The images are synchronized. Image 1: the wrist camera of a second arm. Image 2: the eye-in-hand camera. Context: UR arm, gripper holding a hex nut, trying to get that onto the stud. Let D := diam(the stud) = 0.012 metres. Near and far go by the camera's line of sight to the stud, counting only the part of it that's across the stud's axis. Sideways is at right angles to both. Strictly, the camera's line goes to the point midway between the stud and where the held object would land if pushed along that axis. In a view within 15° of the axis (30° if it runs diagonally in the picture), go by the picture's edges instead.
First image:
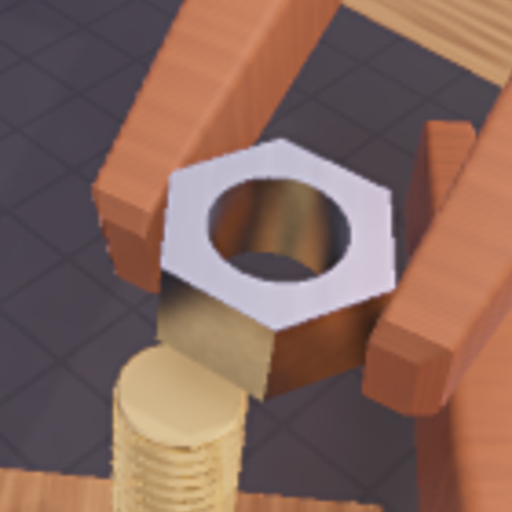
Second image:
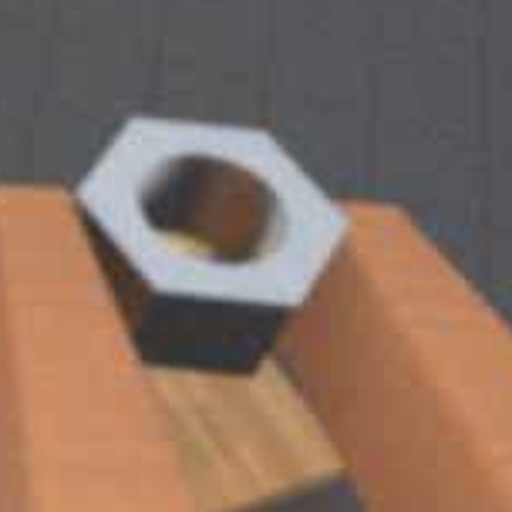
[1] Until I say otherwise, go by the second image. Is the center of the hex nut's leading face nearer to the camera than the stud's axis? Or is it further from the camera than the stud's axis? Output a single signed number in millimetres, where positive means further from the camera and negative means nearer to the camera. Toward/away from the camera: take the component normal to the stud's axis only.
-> -11.0
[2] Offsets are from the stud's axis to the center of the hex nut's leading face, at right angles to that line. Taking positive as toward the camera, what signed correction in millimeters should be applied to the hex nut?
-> -11.0 mm
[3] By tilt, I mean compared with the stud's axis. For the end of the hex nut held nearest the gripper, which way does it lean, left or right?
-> left
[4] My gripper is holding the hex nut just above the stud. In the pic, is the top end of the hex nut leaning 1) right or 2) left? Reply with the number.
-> 2
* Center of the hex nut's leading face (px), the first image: [266, 302]
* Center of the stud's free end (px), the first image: [180, 390]
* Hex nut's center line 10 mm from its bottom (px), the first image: [278, 229]
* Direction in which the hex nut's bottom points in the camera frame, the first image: [0.00, 0.68, 0.73]
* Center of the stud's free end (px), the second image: [166, 199]
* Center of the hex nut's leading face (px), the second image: [171, 285]
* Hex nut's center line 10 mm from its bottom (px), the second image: [211, 209]
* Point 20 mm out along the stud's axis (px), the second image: [258, 47]
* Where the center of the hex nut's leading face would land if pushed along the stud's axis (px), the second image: [163, 299]
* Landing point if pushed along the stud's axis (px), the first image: [264, 317]
